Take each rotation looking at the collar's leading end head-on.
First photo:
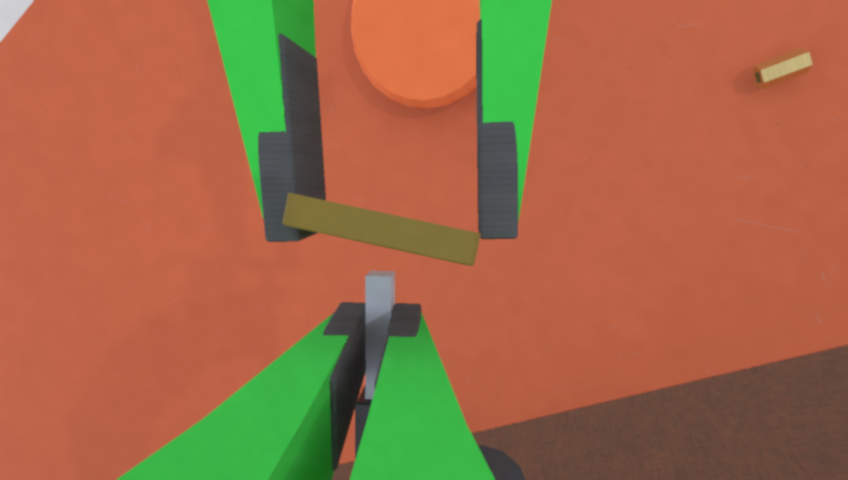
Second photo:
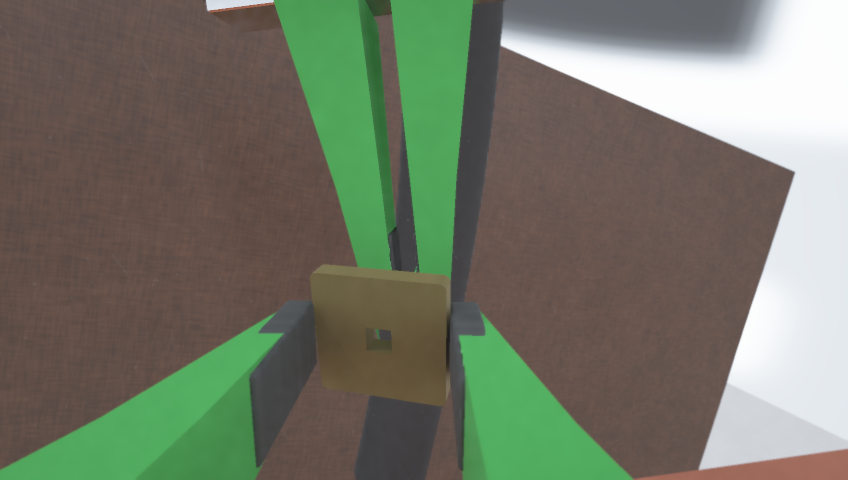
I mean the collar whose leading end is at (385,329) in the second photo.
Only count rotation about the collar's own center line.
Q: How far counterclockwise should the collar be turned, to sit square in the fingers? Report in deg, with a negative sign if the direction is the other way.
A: 1
